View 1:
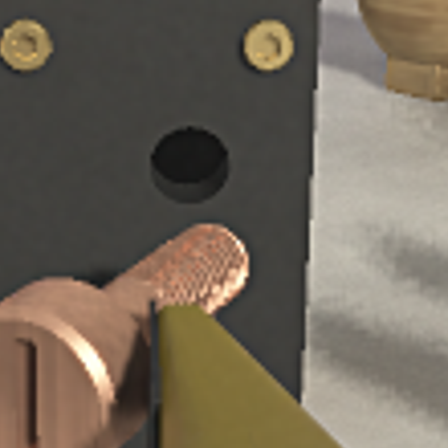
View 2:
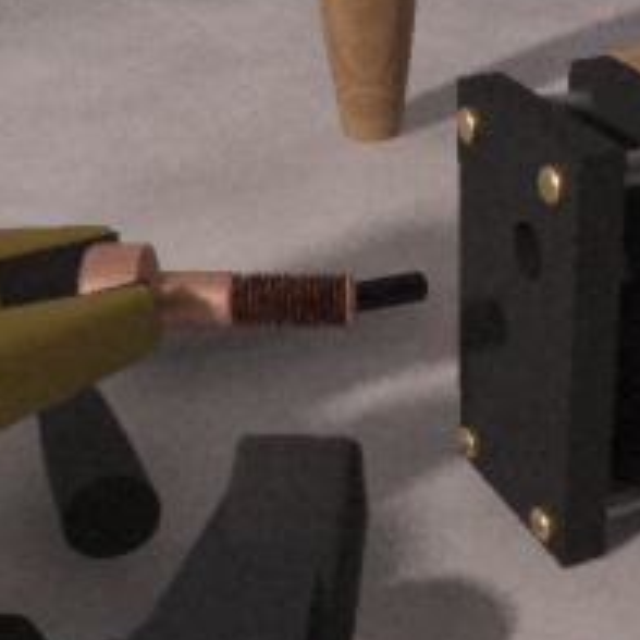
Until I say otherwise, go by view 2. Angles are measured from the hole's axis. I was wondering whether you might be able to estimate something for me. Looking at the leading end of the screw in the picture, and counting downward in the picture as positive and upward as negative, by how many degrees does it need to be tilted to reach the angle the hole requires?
-12°

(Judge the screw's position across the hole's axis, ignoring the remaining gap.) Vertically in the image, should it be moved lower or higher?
Higher

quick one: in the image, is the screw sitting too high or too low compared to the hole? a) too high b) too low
b

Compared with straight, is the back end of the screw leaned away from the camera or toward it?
Away from the camera
